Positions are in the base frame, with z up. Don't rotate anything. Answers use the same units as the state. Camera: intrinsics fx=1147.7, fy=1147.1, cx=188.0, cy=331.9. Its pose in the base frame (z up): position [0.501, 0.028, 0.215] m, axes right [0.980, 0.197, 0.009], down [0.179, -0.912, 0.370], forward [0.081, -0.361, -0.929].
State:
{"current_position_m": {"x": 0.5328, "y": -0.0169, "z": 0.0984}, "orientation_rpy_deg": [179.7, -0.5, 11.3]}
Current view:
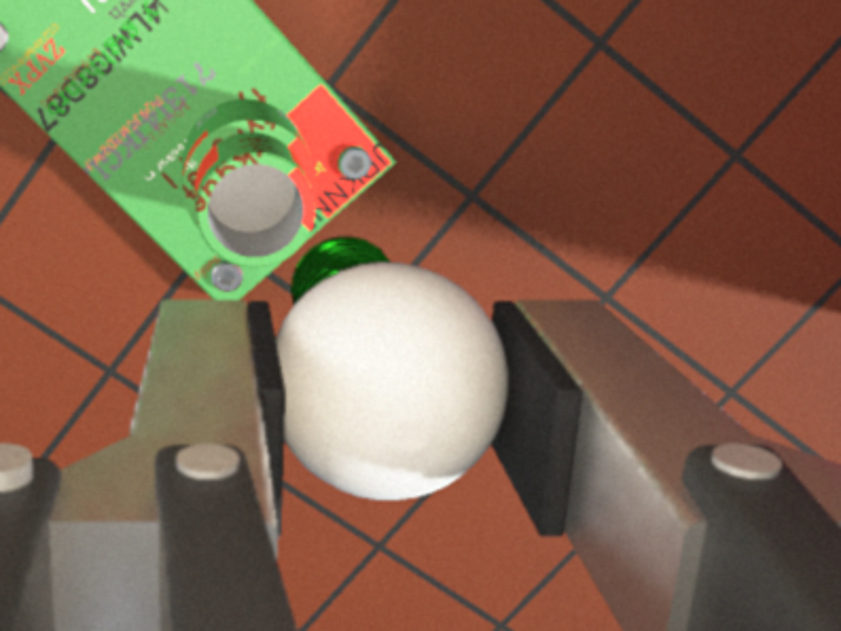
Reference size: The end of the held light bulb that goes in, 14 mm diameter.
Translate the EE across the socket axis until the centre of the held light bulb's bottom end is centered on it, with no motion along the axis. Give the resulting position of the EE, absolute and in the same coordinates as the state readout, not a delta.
{"x": 0.5237, "y": -0.0180, "z": 0.0984}
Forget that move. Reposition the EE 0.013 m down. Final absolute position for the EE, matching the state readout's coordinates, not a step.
{"x": 0.5328, "y": -0.0169, "z": 0.0854}
